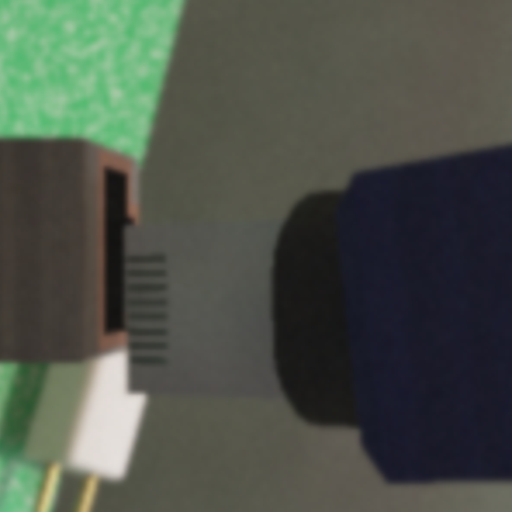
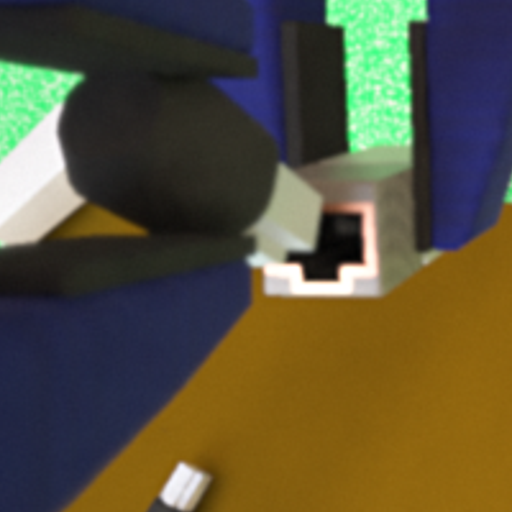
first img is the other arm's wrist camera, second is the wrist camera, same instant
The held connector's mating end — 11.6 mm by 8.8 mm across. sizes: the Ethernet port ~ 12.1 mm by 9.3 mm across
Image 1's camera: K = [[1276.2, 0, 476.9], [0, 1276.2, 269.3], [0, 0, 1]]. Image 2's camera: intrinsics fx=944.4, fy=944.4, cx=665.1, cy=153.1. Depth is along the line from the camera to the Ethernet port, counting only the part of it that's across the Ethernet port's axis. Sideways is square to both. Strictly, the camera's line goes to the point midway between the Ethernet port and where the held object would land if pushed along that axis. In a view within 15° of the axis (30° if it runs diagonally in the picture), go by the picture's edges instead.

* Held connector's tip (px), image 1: [155, 308]
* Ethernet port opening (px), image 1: [115, 251]
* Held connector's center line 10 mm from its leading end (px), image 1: [268, 308]
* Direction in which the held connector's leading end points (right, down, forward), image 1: [-0.89, 0.02, 0.46]
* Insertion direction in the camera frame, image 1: [-1.00, 0.00, -0.03]
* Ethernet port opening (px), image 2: [319, 239]
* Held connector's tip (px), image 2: [272, 223]
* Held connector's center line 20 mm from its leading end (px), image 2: [185, 164]
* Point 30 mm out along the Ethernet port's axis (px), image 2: [178, 307]
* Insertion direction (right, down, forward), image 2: [0.08, -0.13, 0.99]
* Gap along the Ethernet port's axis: 4 mm
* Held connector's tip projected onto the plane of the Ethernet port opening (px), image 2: [286, 217]
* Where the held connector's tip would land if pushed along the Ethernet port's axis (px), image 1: [105, 308]
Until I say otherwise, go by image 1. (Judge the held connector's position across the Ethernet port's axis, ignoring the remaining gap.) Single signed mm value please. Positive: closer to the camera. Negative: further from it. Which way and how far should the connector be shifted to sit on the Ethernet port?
-3
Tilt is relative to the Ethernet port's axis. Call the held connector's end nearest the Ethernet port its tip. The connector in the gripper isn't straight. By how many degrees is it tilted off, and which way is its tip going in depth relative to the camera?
29.1°, tip away from the camera
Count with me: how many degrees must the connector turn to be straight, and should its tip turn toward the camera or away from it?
29.1 degrees, toward the camera.
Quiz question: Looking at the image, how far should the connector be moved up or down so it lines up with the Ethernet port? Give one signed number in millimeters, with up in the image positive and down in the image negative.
+4 mm
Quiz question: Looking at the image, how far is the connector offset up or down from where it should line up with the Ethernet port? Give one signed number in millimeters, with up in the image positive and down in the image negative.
-4 mm
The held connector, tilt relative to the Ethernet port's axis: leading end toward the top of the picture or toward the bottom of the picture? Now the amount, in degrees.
0.7 deg down
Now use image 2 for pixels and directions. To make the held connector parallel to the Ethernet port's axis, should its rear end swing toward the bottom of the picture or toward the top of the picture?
Down
